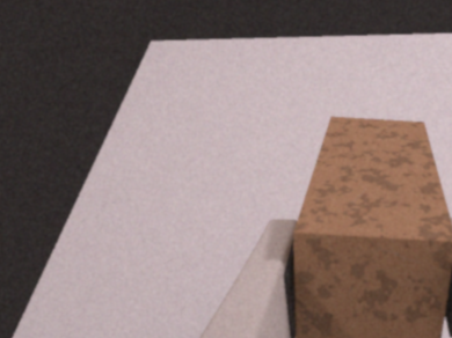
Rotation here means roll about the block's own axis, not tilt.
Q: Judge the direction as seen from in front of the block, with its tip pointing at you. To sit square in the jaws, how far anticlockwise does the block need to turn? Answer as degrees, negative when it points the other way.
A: -4
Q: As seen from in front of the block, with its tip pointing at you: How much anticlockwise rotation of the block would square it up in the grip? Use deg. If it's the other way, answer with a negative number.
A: -4
